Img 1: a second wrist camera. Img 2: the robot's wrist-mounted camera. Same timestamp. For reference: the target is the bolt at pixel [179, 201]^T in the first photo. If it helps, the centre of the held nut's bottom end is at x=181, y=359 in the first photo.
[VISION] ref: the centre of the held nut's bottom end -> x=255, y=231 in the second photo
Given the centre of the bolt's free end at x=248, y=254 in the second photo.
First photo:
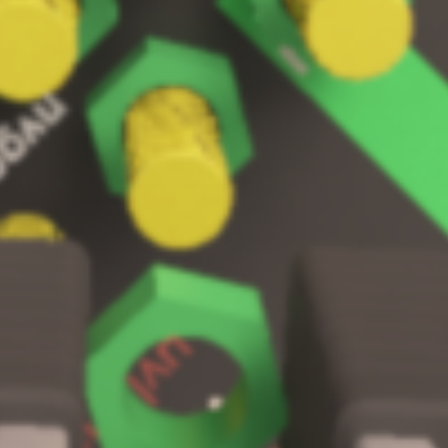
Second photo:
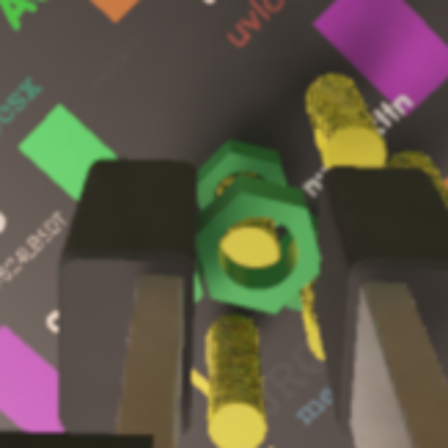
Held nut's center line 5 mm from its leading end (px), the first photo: x=185, y=394
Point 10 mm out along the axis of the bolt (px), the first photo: x=187, y=255
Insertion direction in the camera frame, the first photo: [0.02, -0.27, 0.96]
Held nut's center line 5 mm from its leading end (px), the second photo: x=258, y=253
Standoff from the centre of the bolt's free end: 9.5 mm
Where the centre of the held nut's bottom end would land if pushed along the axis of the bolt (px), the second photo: x=251, y=195
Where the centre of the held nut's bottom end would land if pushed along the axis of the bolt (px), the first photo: x=175, y=300
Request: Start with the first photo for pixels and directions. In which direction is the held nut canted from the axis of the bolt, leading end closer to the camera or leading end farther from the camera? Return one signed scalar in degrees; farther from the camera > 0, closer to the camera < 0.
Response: 0
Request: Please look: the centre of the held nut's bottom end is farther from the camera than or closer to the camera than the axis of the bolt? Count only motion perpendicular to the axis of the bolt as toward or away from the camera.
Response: Farther
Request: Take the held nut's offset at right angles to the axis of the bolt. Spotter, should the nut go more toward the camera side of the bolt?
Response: Yes
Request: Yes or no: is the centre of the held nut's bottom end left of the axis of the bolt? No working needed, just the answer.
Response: Yes
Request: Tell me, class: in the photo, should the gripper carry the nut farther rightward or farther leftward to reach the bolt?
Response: It should carry it farther rightward.
